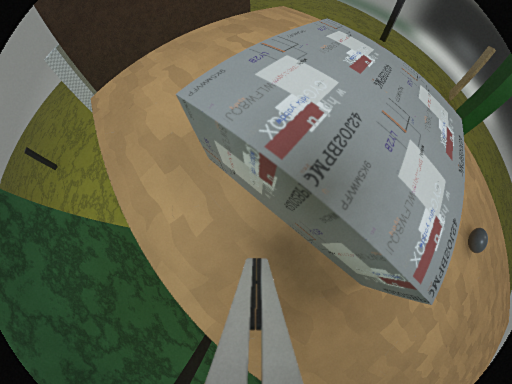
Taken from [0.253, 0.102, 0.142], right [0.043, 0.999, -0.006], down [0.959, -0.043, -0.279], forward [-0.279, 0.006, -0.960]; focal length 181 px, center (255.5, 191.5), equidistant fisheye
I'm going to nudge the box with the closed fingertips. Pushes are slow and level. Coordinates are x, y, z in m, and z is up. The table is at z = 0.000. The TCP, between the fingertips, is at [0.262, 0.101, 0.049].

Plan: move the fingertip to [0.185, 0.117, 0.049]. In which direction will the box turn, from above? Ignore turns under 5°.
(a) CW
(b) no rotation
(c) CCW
a
